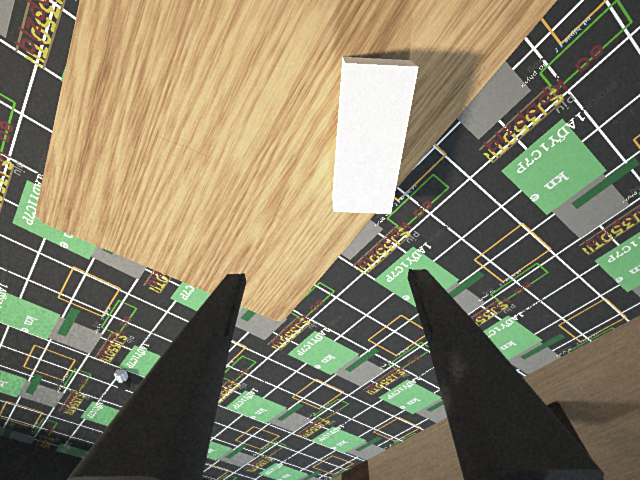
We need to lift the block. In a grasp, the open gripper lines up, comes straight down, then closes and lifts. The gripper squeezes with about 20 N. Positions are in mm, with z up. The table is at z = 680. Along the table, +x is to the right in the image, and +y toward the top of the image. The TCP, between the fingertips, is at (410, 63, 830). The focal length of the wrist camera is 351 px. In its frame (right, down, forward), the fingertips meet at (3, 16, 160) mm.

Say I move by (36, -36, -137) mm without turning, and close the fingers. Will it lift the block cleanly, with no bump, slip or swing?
Yes
